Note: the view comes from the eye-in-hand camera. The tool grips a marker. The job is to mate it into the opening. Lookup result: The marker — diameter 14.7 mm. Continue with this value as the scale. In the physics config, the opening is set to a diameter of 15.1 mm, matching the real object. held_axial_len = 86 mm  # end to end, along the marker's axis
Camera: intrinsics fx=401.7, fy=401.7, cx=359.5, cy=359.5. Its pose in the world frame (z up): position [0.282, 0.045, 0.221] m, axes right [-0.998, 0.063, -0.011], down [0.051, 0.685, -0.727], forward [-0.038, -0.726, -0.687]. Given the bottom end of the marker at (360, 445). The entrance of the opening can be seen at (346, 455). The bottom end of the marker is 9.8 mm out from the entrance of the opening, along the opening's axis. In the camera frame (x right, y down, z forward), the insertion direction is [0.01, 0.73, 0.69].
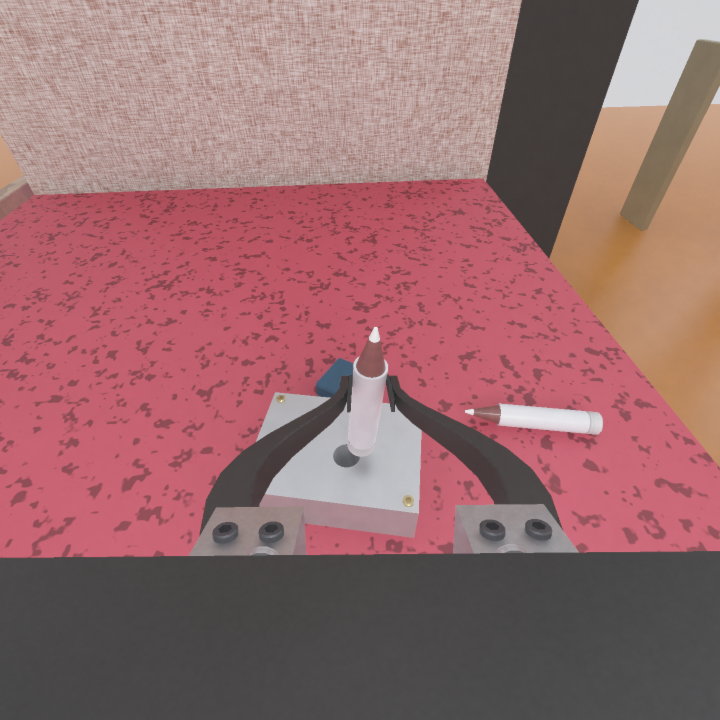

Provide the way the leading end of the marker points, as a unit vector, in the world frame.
[0.07, -0.07, -0.99]

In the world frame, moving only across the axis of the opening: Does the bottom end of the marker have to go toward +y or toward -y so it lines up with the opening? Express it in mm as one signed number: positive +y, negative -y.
-0.6

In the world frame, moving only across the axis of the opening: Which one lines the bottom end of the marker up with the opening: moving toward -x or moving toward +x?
+x

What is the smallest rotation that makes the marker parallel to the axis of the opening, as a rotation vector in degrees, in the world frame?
[4, 4, 0]

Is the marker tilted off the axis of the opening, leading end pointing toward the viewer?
no

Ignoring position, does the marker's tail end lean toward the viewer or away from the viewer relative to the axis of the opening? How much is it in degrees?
4 degrees toward

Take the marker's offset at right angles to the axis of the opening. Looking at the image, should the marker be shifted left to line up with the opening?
Yes

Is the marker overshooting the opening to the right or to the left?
right

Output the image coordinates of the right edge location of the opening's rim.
(360, 454)

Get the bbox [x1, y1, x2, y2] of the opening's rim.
[333, 444, 360, 467]

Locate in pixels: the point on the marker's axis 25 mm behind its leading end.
(364, 419)

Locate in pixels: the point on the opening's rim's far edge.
(346, 444)

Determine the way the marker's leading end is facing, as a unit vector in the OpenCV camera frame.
[-0.06, 0.68, 0.73]

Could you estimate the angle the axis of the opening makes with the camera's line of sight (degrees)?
33

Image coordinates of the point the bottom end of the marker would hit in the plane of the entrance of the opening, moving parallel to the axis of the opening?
(361, 455)
